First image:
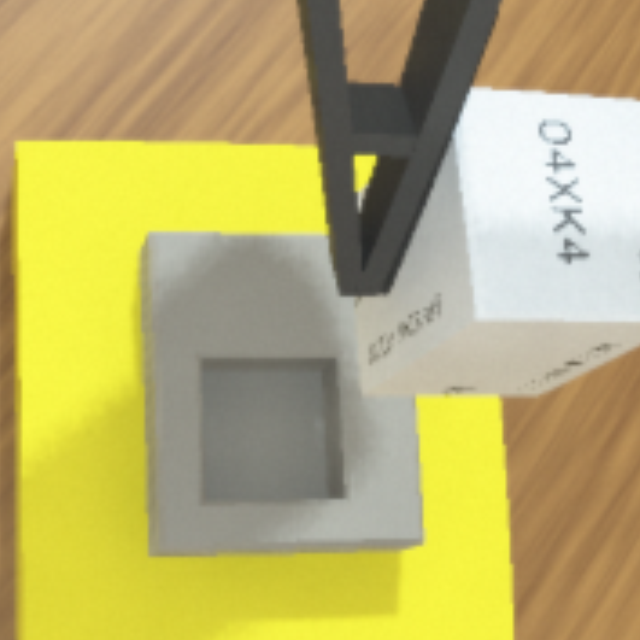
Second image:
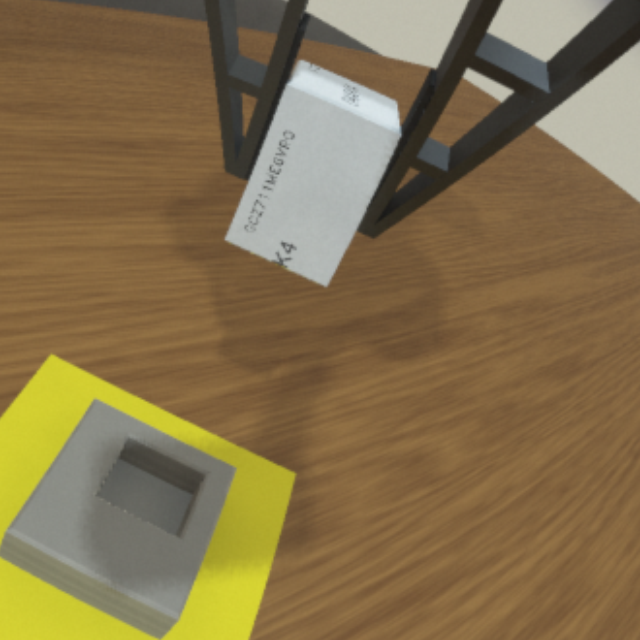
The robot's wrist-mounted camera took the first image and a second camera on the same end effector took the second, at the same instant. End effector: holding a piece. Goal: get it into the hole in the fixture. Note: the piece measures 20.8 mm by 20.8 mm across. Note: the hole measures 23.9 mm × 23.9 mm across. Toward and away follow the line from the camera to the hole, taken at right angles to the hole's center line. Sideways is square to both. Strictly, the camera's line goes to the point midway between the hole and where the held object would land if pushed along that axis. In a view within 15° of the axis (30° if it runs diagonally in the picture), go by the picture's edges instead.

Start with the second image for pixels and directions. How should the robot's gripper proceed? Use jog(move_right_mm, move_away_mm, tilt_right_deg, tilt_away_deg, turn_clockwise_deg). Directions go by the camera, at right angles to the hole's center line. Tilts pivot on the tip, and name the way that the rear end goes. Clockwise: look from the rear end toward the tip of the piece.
jog(-0.3, -0.3, 0, 0, 0)

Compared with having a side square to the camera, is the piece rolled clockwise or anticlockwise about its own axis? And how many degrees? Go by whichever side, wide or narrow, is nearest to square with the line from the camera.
3° anticlockwise
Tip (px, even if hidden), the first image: (442, 302)
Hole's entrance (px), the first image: (274, 427)
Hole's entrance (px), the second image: (154, 483)
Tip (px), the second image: (282, 241)
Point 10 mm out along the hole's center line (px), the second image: (167, 460)
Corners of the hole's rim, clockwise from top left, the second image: (129, 435), (206, 473), (180, 536), (96, 494)
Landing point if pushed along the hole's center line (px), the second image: (155, 483)
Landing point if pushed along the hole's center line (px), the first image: (272, 429)
